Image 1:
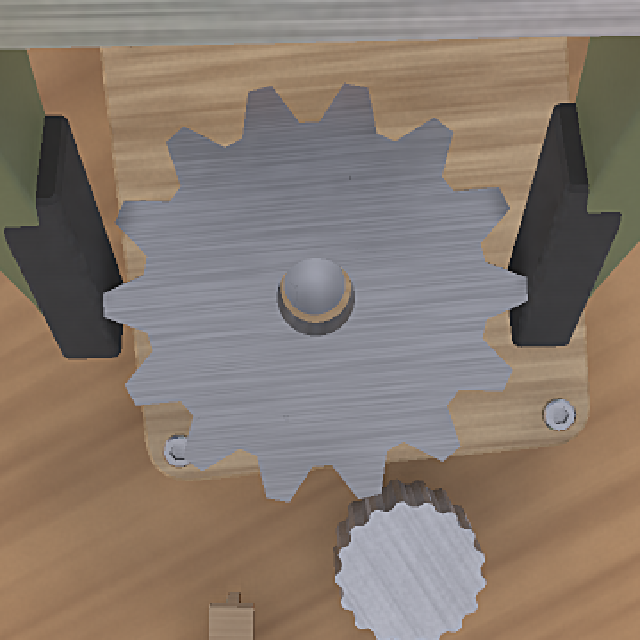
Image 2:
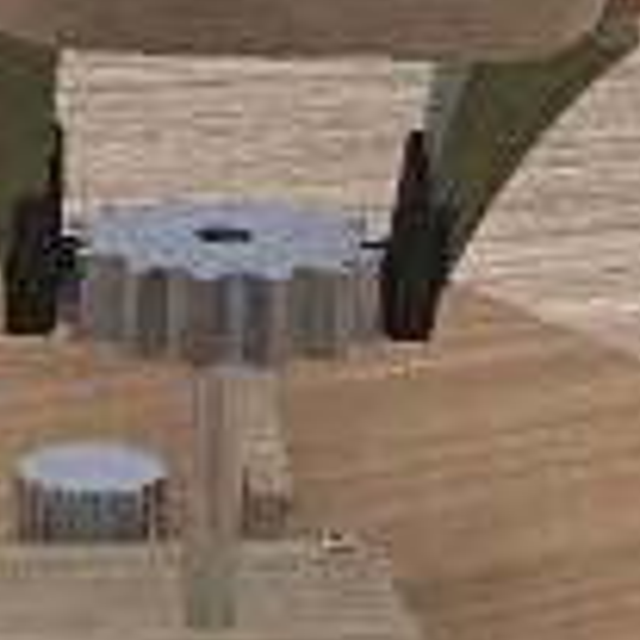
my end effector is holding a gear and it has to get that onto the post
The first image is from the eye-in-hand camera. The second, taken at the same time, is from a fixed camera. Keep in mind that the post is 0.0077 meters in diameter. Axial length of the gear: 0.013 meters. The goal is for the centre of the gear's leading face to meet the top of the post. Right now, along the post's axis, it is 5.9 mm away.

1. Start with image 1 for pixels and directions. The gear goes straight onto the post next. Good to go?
Yes. It's lined up and straight, so push it straight on.
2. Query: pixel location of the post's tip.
[314, 284]
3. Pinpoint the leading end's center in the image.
[315, 287]
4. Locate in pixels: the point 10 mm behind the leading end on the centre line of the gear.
[316, 295]
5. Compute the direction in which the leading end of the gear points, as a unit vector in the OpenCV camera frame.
[-0.02, -0.13, 0.99]
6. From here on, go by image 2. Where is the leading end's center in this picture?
[220, 322]
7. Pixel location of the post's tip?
[219, 363]
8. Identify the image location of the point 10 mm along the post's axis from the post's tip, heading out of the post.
[222, 294]
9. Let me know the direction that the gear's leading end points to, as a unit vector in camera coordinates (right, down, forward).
[-0.05, 0.96, 0.26]
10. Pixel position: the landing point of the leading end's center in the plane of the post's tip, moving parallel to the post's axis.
[218, 363]
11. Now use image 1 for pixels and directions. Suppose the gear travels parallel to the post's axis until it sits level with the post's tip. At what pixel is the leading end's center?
[315, 283]
